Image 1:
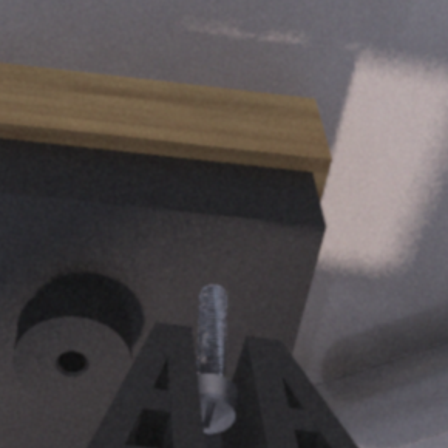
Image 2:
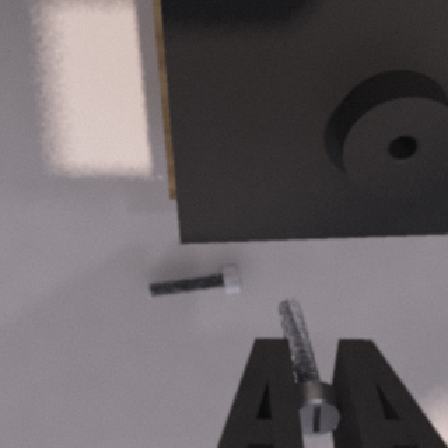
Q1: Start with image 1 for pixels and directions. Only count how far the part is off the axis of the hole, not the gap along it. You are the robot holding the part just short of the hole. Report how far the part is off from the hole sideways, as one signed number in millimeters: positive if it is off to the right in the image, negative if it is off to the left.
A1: +17 mm
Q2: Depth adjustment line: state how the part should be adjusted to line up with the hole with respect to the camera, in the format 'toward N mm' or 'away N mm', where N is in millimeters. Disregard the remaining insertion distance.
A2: away 17 mm
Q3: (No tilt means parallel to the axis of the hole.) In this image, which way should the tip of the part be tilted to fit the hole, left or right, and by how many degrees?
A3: Left, 4.4 degrees
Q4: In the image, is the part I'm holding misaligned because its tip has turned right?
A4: Yes
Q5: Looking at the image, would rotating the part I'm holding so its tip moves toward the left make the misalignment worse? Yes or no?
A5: No
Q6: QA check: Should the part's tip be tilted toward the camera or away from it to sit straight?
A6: The tip should be tilted 4.1° away from the camera.
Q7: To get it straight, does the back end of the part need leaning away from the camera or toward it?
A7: Toward the camera
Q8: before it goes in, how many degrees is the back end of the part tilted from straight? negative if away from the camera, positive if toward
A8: -4.1°
